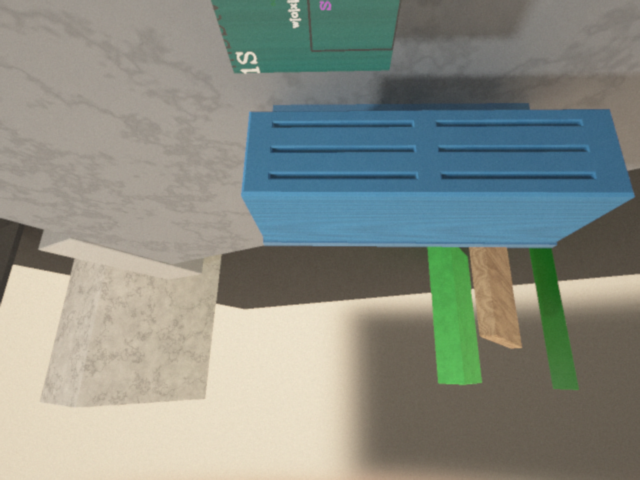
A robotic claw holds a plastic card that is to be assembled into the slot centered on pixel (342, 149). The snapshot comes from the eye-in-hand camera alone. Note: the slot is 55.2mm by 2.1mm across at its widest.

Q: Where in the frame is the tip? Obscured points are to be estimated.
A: [311, 71]
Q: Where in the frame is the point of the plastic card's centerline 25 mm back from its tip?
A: [306, 2]
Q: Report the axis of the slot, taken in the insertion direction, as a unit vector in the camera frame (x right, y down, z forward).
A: [0.04, 0.33, 0.94]
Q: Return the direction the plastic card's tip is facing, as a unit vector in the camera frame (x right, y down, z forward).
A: [0.04, 0.37, 0.93]
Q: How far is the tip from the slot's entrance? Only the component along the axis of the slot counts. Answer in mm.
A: 21.7 mm
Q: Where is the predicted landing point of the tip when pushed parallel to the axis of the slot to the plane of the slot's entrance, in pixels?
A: [314, 112]
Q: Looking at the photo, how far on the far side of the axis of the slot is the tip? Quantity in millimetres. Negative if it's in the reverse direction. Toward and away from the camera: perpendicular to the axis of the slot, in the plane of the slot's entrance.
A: 17.6
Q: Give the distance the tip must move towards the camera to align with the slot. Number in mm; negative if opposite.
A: 17.6
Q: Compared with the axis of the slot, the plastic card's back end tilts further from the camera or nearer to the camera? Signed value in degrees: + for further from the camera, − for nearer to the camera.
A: 3
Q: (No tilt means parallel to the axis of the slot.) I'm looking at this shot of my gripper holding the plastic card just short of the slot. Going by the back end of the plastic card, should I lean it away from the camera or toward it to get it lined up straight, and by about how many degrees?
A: Toward the camera, 3°
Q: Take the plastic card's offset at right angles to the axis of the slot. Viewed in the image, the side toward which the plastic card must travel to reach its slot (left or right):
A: Right
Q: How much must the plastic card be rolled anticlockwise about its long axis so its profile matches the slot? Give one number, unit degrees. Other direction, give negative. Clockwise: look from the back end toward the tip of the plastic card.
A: 0
